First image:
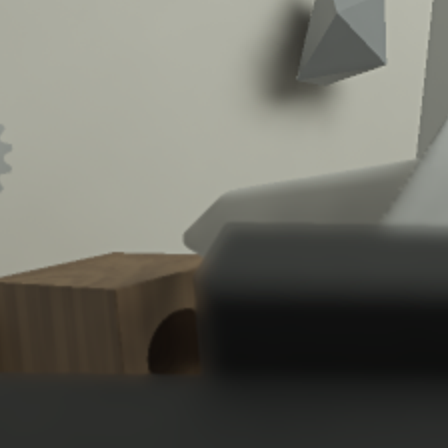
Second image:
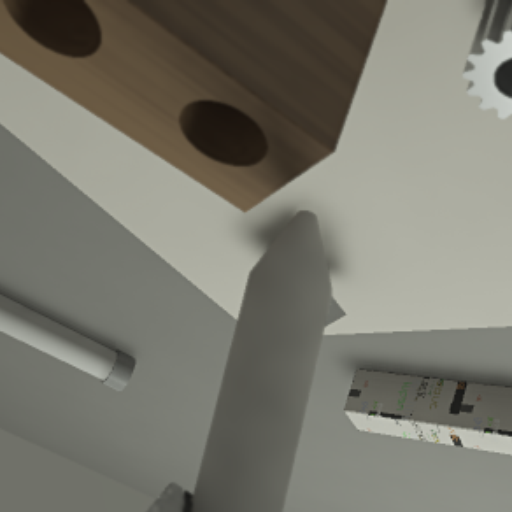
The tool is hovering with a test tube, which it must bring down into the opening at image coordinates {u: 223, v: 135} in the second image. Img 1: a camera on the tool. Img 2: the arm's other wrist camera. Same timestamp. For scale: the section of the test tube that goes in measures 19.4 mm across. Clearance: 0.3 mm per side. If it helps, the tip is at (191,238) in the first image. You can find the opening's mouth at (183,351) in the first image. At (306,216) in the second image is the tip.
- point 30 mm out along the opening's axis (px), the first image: (277,362)
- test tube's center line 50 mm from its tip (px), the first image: (350,218)
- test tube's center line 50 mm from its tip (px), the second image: (257,420)
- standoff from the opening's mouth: 0.31 cm
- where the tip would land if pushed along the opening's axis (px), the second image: (310,205)
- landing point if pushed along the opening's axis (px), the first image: (182,238)

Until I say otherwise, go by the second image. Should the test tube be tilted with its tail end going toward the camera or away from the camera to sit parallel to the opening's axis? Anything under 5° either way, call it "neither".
neither

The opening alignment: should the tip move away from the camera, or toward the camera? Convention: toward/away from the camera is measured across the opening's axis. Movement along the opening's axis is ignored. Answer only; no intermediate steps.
toward
